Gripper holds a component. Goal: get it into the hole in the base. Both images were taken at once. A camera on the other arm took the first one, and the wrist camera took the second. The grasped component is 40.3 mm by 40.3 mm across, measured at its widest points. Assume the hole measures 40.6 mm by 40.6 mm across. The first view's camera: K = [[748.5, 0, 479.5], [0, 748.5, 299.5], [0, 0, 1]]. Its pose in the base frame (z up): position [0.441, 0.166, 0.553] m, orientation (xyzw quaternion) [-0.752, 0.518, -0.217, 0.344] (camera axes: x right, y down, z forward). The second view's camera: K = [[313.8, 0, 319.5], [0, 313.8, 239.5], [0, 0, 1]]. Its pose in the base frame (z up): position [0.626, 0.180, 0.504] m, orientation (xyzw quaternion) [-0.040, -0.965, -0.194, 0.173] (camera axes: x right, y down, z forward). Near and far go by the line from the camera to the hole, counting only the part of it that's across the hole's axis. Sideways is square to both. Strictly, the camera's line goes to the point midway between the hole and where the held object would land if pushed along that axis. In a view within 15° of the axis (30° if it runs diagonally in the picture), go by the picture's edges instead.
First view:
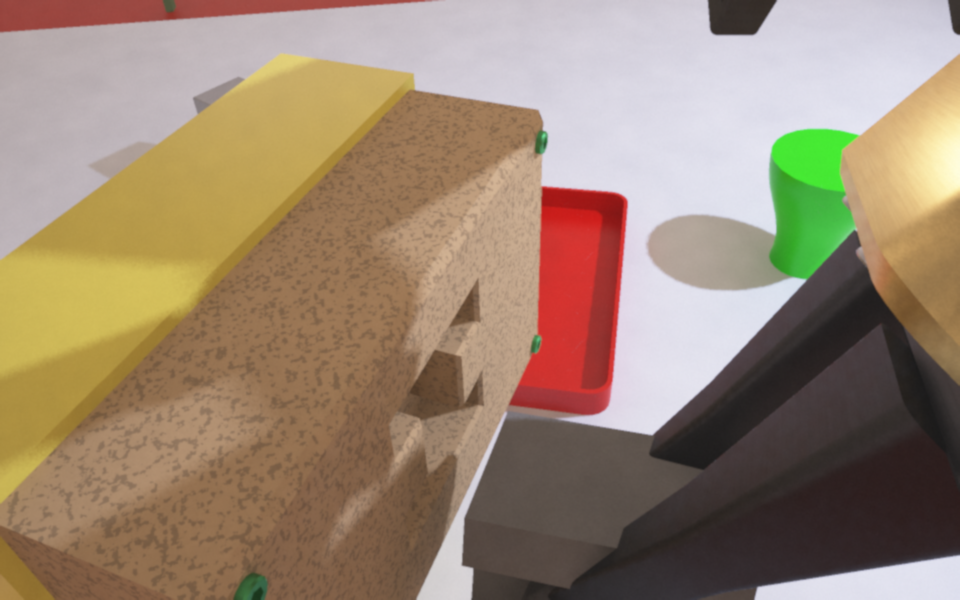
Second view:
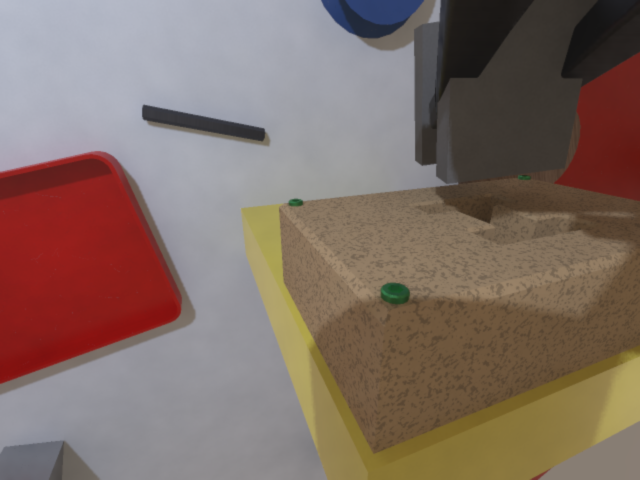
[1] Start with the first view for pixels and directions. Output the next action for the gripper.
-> Swing the component's tail end 7° down in the image and 4° towards the camera, pivoting on its leading end. Twist it 20° counterclockwise, as seen from its tail end. Move the component 22.1 mm up in the image and 12.4 mm towards the camera. Then slide it straight in.

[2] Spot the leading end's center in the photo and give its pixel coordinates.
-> (483, 536)

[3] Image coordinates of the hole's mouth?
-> (444, 413)

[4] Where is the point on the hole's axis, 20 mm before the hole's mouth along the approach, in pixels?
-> (533, 439)

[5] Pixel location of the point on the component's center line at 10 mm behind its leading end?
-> (528, 545)

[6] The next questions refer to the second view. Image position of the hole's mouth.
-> (494, 213)

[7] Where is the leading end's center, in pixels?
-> (478, 163)

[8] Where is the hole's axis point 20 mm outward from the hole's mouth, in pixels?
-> (507, 154)

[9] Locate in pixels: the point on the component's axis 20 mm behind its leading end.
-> (482, 111)

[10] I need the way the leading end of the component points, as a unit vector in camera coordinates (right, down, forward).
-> [0.14, 0.89, 0.43]

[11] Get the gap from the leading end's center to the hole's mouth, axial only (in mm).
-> 13.0

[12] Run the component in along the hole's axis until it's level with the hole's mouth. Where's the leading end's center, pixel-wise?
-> (472, 195)

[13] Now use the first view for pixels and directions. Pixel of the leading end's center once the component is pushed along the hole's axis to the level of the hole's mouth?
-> (429, 517)
